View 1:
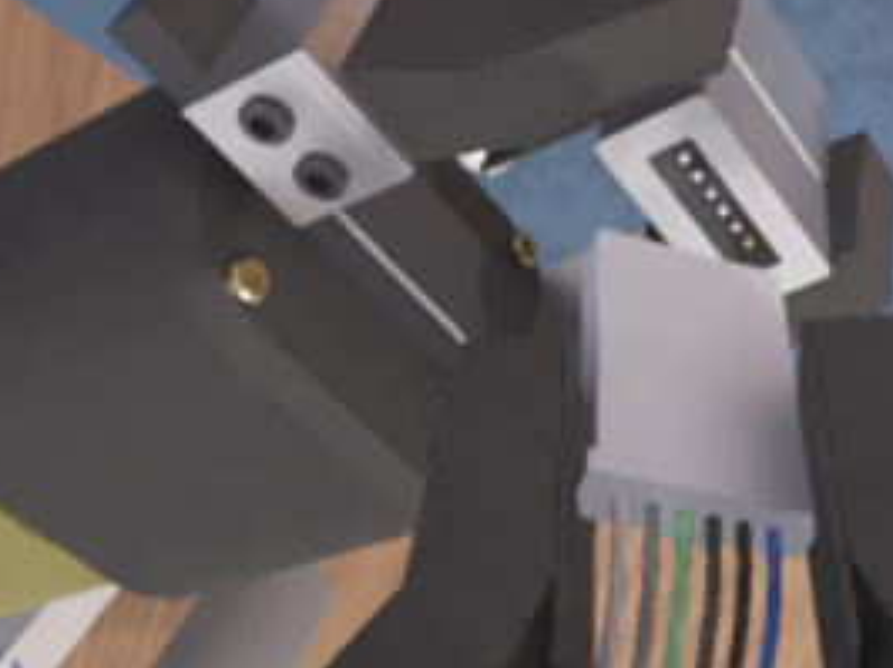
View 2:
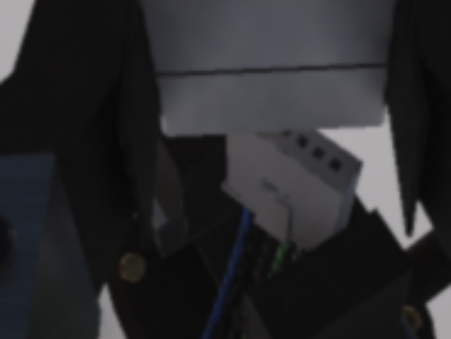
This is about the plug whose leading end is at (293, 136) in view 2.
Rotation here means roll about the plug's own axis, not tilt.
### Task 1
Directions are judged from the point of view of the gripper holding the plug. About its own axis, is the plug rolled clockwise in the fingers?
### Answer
Yes
